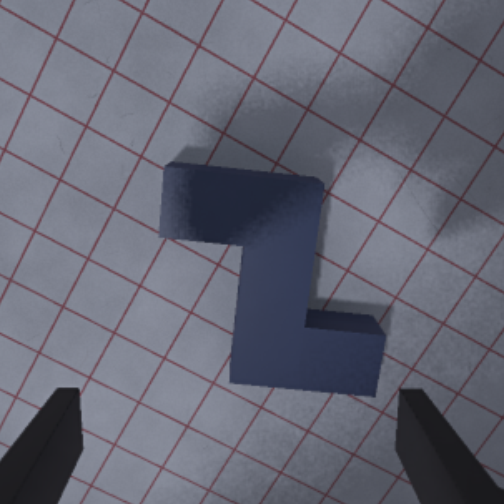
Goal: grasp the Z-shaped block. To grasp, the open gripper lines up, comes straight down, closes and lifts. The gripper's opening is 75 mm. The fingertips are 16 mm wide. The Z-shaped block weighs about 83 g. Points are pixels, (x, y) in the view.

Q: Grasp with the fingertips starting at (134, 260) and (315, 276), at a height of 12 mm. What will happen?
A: It's held firmly, and lifts cleanly.
